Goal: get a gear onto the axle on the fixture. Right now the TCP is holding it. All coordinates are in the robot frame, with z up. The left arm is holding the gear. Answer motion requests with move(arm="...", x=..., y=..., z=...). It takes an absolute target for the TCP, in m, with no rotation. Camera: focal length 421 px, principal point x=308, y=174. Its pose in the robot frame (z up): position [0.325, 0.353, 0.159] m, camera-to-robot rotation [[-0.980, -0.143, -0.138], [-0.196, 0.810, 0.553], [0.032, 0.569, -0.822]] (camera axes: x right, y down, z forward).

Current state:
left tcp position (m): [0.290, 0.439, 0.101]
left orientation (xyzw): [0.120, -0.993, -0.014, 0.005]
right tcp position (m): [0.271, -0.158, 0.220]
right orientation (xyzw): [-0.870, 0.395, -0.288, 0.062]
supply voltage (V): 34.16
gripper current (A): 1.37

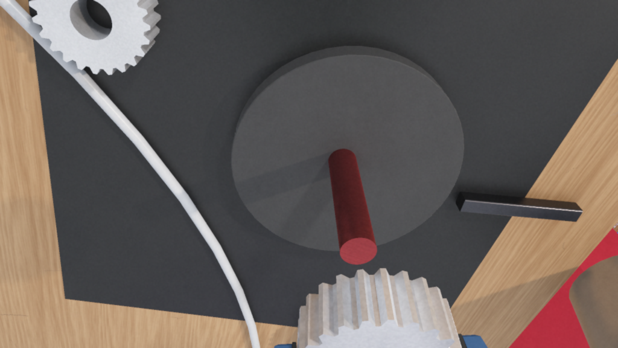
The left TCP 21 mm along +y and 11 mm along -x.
move(arm="left", x=0.279, y=0.460, z=0.101)
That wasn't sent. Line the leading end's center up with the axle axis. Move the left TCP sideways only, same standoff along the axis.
move(arm="left", x=0.289, y=0.444, z=0.101)
